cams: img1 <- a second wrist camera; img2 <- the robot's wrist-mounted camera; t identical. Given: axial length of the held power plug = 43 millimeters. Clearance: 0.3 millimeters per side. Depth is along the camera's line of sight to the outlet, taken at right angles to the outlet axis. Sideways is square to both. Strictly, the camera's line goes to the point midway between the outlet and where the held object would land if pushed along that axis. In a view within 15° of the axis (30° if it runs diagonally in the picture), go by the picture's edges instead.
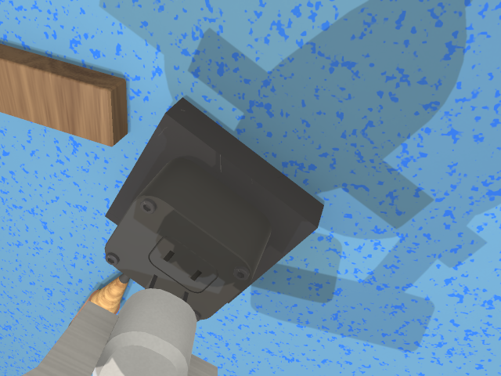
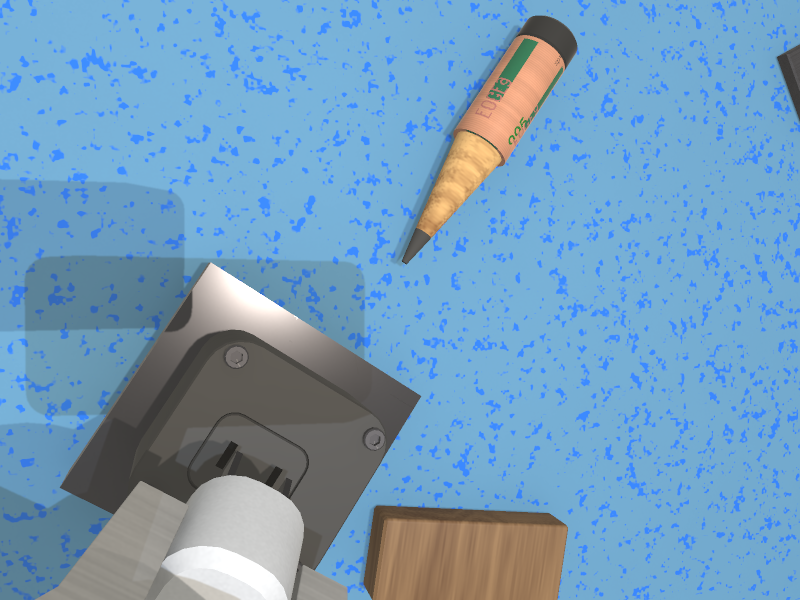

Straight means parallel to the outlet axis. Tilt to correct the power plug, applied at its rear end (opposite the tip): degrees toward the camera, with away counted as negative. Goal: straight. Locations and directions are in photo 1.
-22°
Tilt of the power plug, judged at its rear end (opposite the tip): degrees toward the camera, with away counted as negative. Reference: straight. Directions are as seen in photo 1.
22°
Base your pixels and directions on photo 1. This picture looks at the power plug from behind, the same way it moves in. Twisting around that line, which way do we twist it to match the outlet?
Clockwise.
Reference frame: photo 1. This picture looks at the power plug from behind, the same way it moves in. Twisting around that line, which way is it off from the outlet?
Counterclockwise.
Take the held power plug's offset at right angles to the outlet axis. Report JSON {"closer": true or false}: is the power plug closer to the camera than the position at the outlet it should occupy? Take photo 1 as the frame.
{"closer": false}
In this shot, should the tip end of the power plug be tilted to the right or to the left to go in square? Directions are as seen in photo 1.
It should be tilted to the right.
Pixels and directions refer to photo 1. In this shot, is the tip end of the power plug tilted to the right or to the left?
It's tilted to the left.
